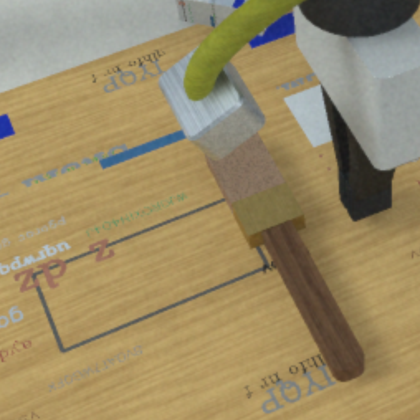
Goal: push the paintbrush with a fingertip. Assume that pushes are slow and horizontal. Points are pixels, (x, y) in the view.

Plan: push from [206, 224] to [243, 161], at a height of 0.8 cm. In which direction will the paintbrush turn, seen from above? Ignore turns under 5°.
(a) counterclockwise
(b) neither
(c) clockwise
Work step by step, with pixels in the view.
In the view, it goes mostly up.
The center of mass is at [279, 236].
The push's line passes left of the center of mass.
Pushing up, left of the center of mass, turns it clockwise.
Answer: c
